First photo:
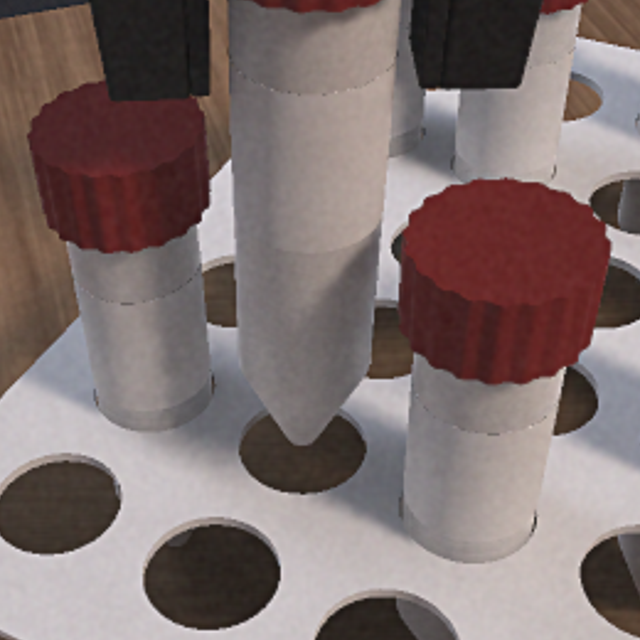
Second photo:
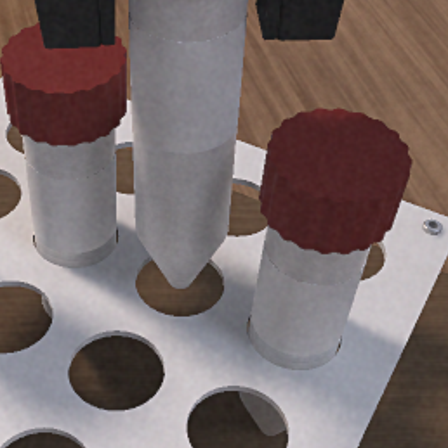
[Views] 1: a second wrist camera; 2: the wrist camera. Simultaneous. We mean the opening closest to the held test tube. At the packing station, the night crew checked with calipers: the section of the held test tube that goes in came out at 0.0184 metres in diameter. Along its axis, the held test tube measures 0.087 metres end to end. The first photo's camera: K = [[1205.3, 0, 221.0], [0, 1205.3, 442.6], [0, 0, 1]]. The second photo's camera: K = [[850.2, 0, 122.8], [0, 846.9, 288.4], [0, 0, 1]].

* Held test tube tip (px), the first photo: (301, 434)
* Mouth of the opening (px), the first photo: (302, 445)
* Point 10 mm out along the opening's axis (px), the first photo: (301, 398)
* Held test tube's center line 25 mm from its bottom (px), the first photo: (305, 310)
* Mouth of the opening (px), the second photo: (179, 281)
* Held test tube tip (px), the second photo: (180, 280)
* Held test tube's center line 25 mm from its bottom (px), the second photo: (182, 194)
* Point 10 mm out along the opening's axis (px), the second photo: (182, 250)
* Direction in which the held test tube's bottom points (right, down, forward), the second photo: [0.03, 0.66, 0.75]
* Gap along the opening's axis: 1 mm
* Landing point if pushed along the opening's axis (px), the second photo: (179, 284)
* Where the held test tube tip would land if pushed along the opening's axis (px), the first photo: (302, 440)

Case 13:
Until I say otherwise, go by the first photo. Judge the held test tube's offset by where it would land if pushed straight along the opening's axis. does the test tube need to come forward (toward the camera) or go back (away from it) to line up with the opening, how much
forward, 1 mm

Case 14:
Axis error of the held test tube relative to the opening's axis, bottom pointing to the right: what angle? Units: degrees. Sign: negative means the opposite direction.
-2

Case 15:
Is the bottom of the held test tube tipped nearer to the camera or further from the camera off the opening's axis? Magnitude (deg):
1 deg further

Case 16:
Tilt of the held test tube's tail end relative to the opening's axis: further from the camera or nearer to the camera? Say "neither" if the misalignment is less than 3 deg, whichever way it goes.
neither
